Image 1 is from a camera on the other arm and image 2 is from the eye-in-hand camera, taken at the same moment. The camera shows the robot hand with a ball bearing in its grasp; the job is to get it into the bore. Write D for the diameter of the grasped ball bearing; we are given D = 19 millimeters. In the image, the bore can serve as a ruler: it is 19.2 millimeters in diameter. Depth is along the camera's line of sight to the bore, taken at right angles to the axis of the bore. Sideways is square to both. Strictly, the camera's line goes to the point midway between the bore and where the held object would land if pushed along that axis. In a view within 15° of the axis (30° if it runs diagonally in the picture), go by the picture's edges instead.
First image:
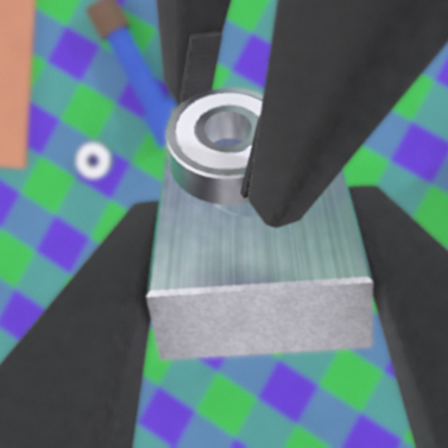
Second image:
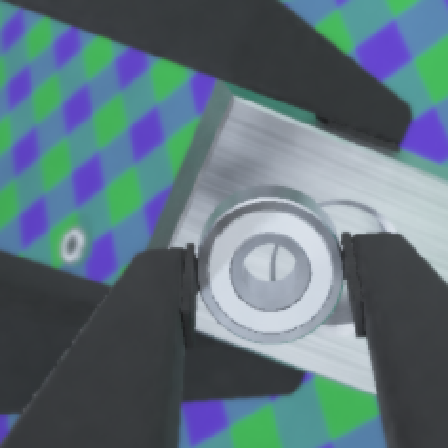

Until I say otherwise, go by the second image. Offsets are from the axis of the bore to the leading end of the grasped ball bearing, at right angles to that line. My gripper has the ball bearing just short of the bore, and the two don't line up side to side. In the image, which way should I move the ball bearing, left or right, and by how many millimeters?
Right, 7.4 mm

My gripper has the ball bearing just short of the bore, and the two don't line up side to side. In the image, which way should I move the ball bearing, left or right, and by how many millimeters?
Right, 7.4 mm

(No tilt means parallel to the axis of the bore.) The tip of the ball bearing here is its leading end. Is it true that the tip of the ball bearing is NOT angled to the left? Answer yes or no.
yes

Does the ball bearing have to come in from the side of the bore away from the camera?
No

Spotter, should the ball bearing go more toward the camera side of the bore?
No

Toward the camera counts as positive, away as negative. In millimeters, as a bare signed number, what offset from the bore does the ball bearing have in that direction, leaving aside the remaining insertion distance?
16.0
